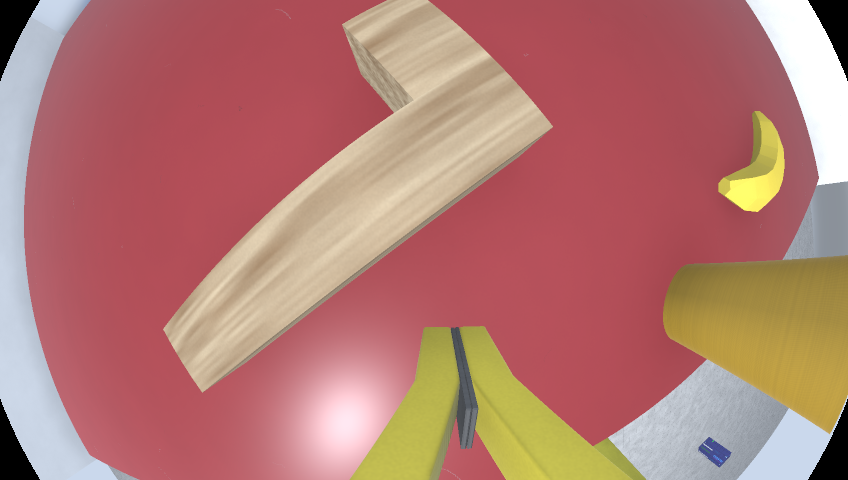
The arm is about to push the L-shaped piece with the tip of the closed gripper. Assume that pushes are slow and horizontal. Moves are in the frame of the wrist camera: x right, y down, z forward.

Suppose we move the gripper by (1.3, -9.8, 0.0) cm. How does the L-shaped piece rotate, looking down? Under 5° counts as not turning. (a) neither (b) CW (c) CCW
c

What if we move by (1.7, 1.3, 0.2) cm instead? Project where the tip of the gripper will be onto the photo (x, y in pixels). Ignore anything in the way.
(499, 372)
